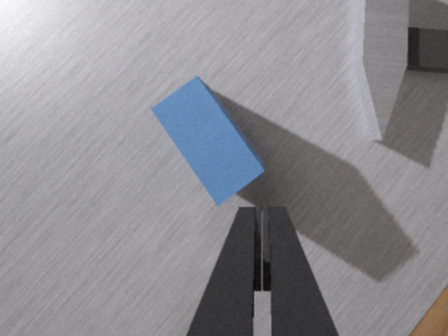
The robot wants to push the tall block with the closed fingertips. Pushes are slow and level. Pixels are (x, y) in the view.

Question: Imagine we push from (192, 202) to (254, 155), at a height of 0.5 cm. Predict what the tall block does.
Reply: It slides, and turns counterclockwise by about 45° (seen from above).

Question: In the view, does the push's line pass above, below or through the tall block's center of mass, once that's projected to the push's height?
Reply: Below it

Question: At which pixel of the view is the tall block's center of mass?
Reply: (214, 138)

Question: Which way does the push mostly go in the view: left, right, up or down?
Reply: right
